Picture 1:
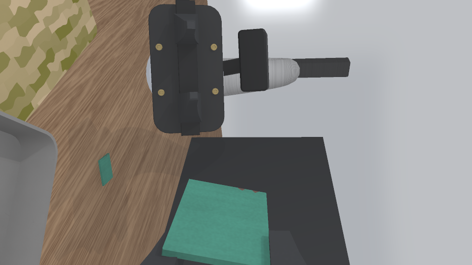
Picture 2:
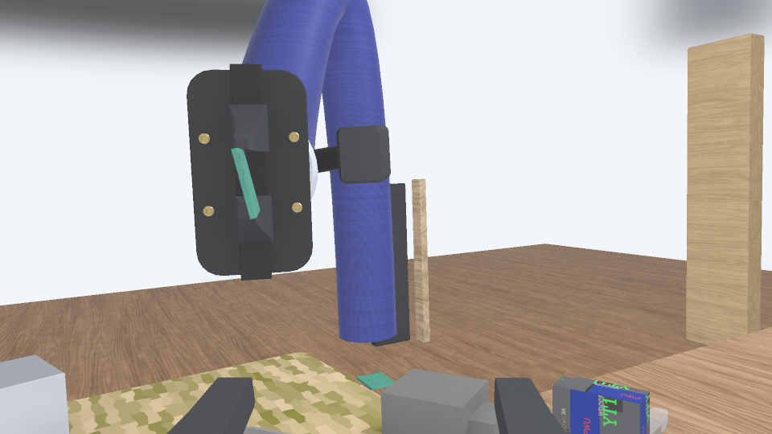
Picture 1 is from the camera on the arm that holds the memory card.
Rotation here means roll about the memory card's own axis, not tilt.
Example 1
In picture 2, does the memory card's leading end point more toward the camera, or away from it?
Toward
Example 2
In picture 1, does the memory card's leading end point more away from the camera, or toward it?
Away
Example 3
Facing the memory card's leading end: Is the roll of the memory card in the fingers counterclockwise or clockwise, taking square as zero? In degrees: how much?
Counterclockwise, 12 degrees
